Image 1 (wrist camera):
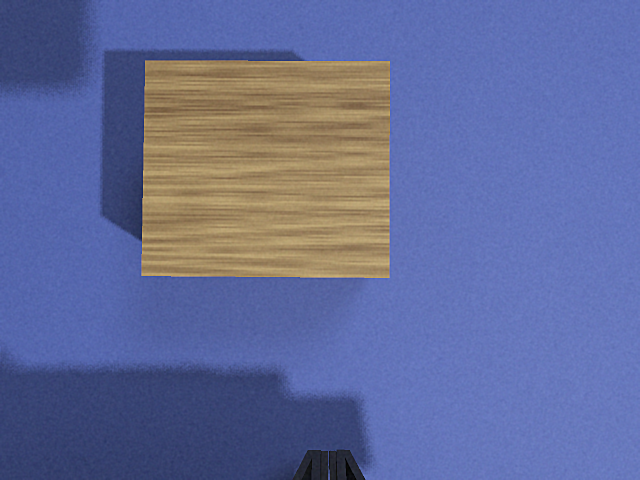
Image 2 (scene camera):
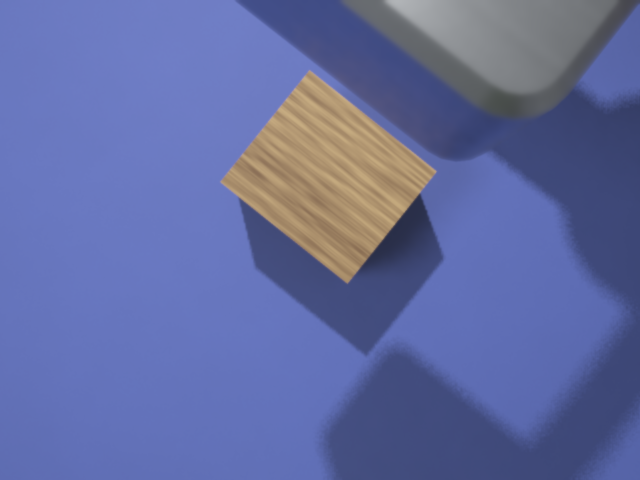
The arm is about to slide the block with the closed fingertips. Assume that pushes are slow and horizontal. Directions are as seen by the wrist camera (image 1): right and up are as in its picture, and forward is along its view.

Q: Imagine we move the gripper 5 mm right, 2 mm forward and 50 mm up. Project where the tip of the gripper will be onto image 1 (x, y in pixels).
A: (353, 220)

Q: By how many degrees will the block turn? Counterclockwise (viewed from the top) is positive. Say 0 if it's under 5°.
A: 18

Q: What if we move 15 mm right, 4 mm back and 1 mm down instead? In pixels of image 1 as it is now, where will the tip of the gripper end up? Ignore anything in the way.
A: (403, 472)

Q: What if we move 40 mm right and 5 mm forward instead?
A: (511, 449)
